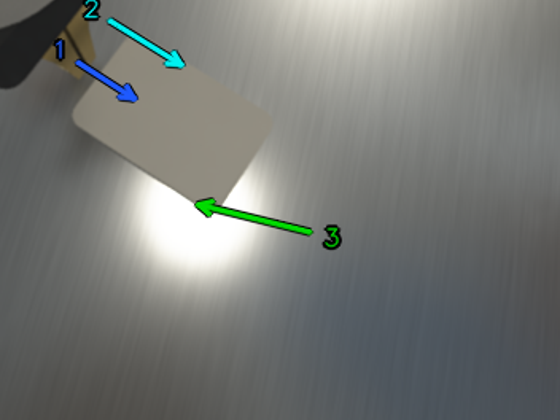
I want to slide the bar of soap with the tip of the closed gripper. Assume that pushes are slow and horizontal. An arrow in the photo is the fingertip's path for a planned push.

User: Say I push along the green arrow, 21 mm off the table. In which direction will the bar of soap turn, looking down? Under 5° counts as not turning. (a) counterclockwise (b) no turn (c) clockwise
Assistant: c
